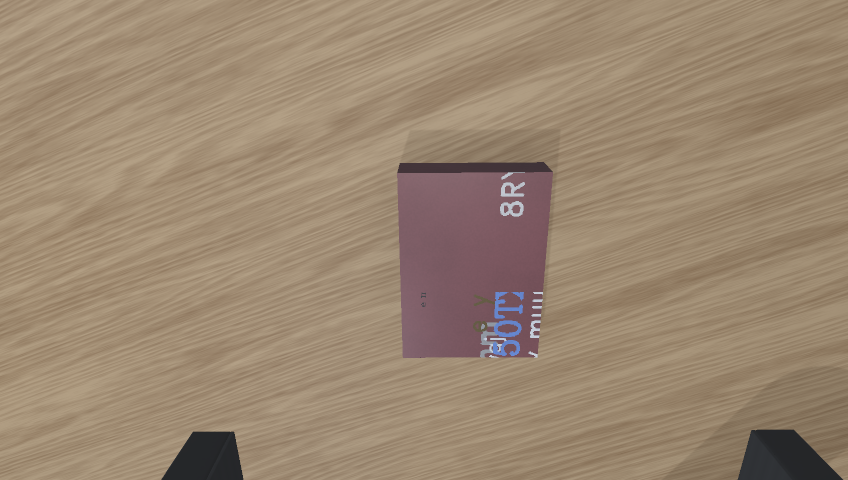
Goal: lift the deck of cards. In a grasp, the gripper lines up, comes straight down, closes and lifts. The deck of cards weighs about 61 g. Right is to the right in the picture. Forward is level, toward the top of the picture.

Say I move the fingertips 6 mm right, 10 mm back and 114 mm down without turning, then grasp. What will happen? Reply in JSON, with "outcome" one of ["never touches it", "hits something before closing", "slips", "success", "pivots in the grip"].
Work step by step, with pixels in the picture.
Open fingertips: [357, 262] and [592, 260]
Their height above the table: 13 mm
Way in: clear.
The fingers overlap it by 3 mm from their tips.
Width at the pads: 57 mm
Once gripped, the pads press on it head-on.
Weight: about 61 g
Center of mass: [470, 263], 3 mm horizontally from the middle of where it's gripped
The pads can hold that.
Answer: {"outcome": "success"}

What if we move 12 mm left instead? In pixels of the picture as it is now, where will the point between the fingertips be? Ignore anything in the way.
[426, 458]

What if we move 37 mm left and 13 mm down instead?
[308, 410]
